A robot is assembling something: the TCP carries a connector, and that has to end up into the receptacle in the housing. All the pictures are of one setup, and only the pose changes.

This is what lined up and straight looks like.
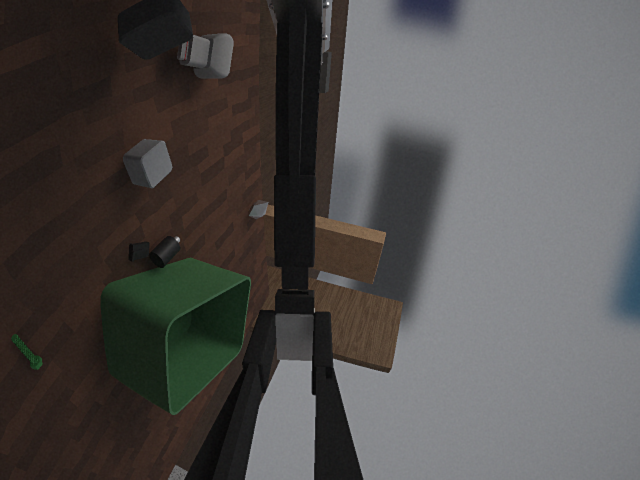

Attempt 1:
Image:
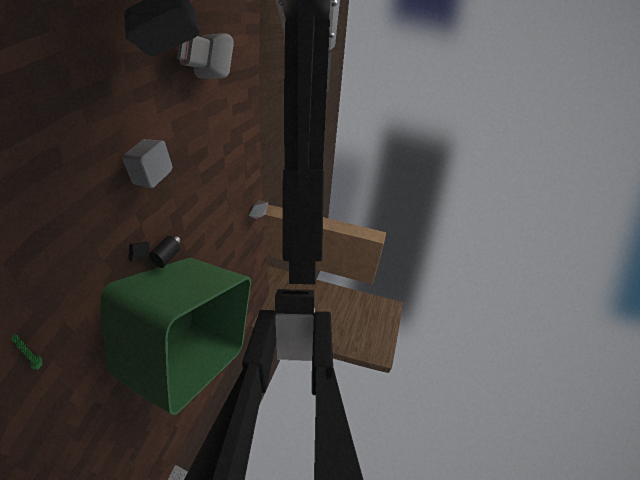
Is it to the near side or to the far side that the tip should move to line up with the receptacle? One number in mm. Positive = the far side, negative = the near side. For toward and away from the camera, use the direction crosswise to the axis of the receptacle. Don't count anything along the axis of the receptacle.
+1

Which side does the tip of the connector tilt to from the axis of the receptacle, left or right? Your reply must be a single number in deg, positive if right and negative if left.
0

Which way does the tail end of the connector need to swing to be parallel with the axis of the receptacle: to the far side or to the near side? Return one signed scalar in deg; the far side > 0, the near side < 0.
-6

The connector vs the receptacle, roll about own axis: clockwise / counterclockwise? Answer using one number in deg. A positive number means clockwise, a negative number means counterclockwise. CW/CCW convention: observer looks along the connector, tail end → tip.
+4

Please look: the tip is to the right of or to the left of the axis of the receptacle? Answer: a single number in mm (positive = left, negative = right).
-4

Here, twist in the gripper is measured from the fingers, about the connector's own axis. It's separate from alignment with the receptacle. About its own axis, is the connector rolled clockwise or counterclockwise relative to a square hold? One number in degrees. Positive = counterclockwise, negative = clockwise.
-3

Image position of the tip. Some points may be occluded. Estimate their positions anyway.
(302, 283)

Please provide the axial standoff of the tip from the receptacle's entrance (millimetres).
5 mm

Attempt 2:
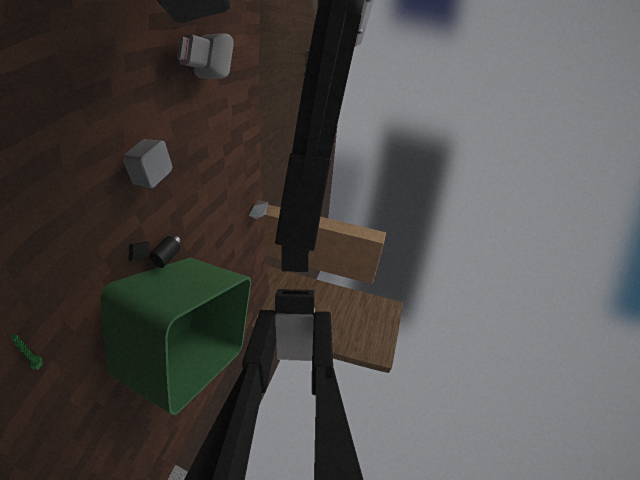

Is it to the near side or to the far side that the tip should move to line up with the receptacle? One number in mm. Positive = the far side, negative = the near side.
0

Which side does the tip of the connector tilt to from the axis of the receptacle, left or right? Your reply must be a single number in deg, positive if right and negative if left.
0

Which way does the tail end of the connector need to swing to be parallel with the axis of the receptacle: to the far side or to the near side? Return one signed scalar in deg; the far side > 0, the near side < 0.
0

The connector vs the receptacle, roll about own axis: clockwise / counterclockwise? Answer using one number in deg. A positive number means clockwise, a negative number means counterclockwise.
0

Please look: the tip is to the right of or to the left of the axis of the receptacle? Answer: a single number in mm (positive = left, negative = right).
0

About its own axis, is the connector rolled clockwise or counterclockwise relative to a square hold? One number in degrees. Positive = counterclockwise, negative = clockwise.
0

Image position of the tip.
(295, 270)

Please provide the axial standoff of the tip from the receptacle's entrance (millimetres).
12 mm

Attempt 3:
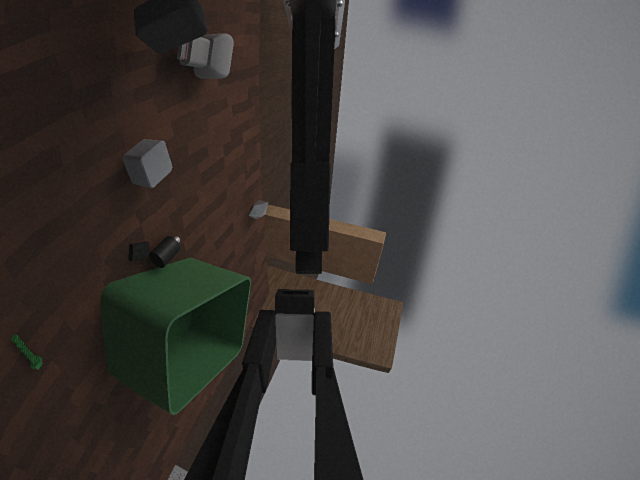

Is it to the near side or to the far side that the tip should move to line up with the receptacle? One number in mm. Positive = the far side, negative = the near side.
+2

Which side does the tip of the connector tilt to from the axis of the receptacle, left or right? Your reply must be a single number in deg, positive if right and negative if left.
-1

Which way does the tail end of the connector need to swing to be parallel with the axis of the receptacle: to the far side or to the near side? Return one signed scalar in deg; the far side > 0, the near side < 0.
-33

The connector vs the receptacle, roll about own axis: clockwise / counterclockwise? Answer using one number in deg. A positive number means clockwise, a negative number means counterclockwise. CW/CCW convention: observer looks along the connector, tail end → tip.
0

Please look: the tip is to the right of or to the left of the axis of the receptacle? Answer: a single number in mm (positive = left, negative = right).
-7

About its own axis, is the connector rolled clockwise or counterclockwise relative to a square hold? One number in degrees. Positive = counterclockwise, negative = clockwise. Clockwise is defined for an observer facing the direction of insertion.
0

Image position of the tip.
(308, 272)

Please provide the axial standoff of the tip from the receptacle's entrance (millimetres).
11 mm

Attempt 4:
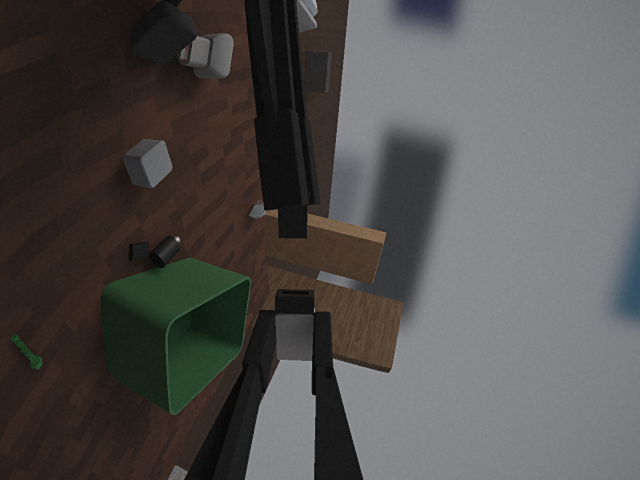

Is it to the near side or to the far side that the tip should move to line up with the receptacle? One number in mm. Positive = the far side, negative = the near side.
+7

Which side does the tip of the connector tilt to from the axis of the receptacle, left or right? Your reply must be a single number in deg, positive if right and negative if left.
0

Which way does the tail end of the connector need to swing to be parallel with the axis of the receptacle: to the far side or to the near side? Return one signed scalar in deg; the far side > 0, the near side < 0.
+3

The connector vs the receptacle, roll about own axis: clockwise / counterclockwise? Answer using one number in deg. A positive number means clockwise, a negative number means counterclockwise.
+1

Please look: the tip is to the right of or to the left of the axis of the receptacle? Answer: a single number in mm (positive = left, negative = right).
+1

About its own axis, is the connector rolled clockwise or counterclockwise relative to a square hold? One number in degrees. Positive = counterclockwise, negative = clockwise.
+17

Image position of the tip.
(293, 237)

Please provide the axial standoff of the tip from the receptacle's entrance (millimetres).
30 mm

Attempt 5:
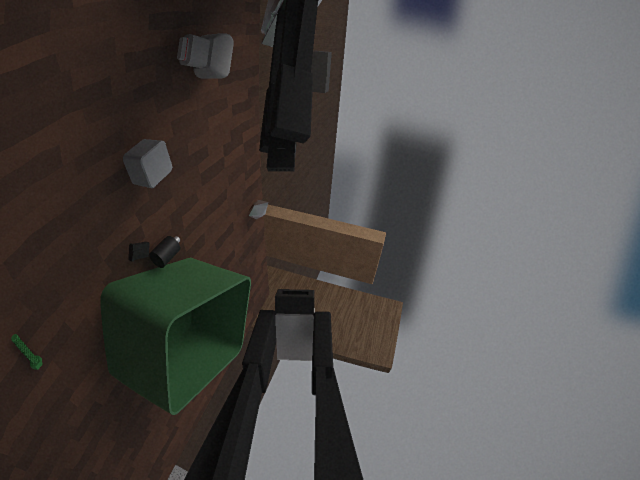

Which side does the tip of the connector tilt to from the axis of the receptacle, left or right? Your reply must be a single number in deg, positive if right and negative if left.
-2

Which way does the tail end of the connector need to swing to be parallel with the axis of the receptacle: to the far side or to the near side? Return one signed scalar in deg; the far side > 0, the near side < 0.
-21

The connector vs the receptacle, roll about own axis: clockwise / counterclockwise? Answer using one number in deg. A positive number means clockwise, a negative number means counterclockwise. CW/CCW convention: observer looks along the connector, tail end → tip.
-1

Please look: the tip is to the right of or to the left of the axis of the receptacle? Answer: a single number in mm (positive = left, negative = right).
+7

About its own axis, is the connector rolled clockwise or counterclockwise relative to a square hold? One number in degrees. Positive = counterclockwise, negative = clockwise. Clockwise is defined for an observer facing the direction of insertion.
-26

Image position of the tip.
(280, 169)

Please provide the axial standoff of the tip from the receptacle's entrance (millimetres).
61 mm

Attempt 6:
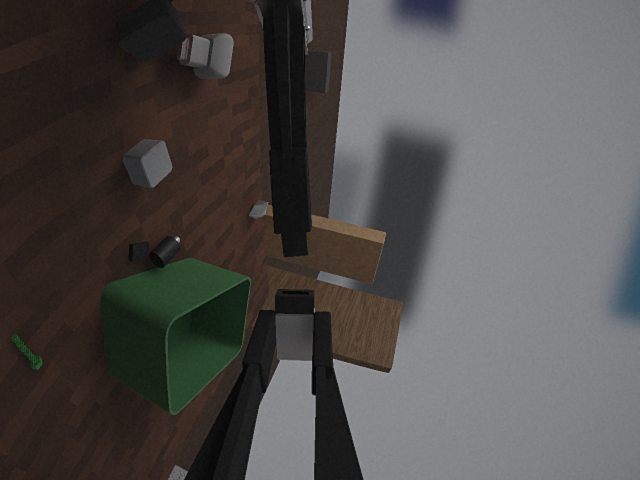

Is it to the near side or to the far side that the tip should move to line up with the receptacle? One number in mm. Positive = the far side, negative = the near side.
-13

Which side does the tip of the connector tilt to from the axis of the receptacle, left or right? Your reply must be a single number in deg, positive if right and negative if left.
+6

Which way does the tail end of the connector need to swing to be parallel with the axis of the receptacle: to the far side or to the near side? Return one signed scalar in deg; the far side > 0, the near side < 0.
-1

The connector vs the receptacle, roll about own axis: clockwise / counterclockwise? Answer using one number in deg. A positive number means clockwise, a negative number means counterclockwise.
0

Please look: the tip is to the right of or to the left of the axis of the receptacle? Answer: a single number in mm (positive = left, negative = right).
-1

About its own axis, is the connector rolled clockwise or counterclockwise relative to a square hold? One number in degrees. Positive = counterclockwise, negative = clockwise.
0

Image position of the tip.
(296, 255)

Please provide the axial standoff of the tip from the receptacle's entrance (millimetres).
16 mm

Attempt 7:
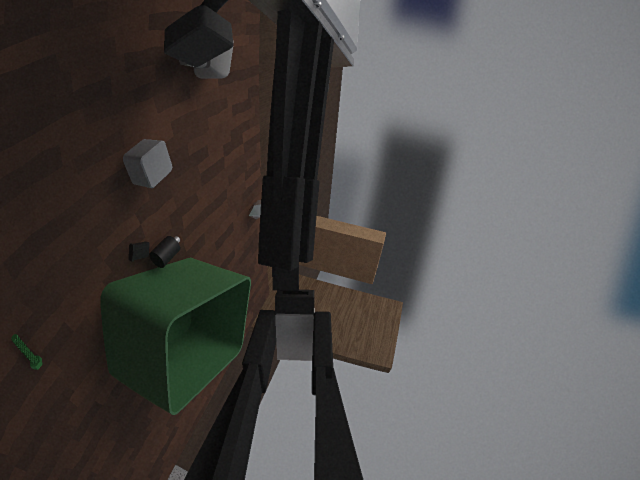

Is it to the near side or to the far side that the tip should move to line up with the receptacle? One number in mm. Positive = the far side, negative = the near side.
+1

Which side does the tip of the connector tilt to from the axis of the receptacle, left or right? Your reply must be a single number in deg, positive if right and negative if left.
0

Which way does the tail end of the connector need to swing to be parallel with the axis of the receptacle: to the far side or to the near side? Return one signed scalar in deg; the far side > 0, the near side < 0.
-5

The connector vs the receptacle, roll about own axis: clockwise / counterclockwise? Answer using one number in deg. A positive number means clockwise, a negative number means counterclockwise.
-3

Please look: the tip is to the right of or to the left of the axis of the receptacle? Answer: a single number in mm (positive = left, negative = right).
+5

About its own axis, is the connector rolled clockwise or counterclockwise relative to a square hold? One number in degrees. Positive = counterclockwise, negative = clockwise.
+24

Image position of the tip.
(285, 289)

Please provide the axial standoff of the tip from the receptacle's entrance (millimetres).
2 mm
